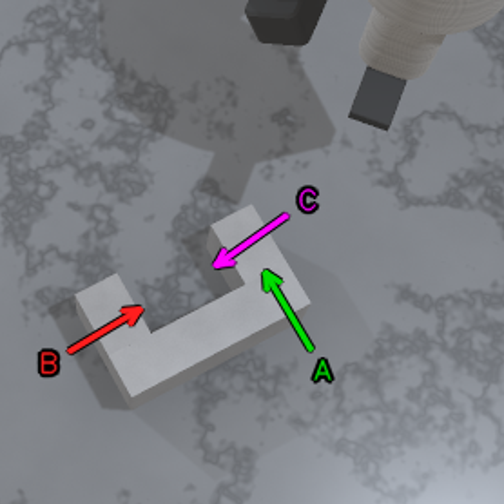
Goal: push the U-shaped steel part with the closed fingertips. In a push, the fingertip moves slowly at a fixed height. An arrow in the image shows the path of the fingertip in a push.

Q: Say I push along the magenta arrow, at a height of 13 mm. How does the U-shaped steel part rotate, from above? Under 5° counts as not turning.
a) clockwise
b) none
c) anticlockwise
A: c
